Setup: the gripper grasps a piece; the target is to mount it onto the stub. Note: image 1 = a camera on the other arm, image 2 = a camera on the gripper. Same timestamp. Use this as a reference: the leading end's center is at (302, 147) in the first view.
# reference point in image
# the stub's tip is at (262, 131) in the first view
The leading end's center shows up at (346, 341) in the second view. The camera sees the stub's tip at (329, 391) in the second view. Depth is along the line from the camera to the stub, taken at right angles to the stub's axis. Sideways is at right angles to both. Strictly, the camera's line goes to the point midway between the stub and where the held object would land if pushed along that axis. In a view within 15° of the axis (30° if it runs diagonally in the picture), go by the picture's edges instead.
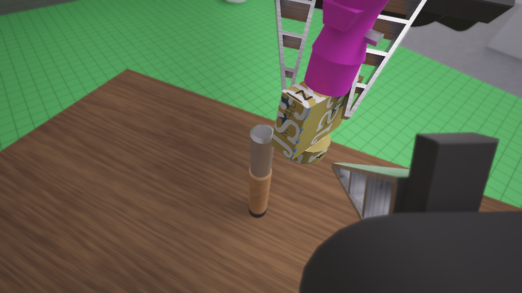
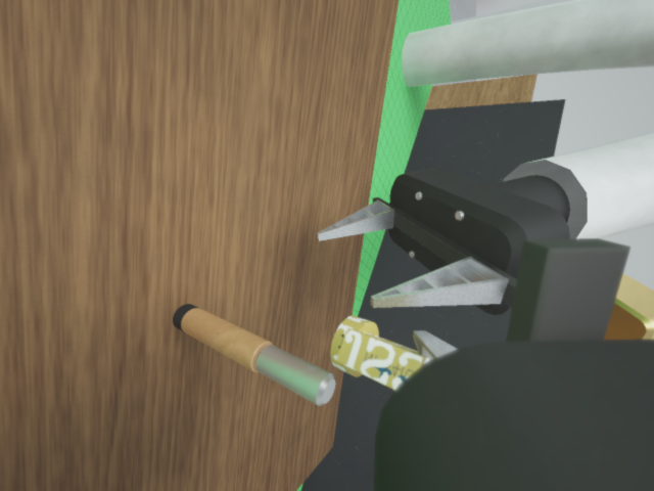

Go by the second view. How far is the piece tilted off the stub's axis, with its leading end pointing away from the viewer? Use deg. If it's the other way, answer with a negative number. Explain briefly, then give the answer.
If it were straight, the piece would be seen about 67° from end-on
It's seen about 61° from end-on
Its tail end leans 67 - 61 = 6° toward the viewer, so its leading end points away from the viewer
Answer: 6
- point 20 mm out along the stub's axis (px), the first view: (264, 105)
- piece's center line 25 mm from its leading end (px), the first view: (316, 110)
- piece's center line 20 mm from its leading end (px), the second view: (386, 358)
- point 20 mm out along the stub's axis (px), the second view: (368, 411)
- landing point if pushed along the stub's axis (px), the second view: (340, 338)
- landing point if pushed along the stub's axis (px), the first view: (301, 151)
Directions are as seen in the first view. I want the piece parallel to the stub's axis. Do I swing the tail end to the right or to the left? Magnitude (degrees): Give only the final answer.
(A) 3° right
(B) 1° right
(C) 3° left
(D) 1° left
C
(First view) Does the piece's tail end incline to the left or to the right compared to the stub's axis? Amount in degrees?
3° right
